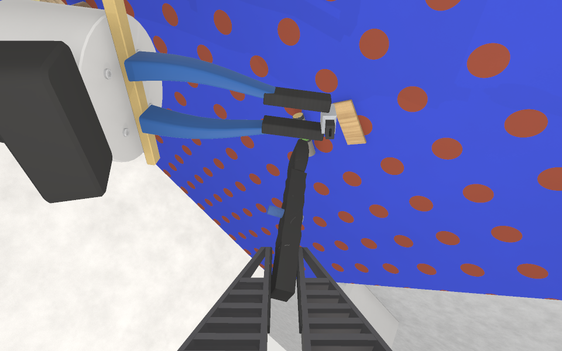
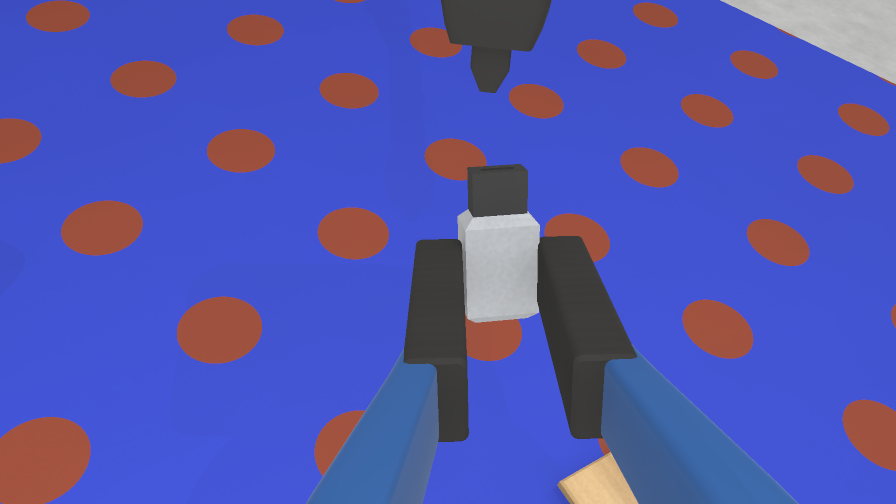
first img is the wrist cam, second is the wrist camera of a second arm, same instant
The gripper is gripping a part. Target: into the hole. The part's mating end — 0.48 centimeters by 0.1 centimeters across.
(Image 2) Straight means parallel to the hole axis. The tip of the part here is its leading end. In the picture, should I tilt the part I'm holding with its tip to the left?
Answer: No
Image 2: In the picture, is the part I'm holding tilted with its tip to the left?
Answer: Yes
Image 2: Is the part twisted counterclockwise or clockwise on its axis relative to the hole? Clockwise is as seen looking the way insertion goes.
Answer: Clockwise
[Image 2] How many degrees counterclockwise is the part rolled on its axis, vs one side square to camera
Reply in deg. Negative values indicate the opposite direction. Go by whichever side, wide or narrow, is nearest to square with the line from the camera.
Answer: -8
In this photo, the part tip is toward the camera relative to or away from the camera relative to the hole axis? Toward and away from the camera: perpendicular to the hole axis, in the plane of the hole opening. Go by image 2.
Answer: Toward
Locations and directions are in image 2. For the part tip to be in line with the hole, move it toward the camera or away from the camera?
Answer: Away
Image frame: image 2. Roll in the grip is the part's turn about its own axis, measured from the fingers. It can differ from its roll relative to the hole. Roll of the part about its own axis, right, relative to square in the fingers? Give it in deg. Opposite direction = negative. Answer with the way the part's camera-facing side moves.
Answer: -16
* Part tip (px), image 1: (300, 140)
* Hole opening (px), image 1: (330, 132)
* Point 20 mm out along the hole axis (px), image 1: (334, 154)
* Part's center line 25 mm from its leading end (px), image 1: (296, 176)
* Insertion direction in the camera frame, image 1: [0.05, -0.64, 0.76]
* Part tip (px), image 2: (487, 92)
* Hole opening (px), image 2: (497, 168)
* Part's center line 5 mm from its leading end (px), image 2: (491, 50)
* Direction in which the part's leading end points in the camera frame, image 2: [-0.07, 0.91, 0.40]
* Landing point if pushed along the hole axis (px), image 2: (489, 198)
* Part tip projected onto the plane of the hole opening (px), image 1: (300, 125)
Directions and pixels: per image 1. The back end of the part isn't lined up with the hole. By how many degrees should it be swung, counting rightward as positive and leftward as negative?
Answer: +5°
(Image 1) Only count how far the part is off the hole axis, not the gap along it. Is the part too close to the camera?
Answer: Yes.
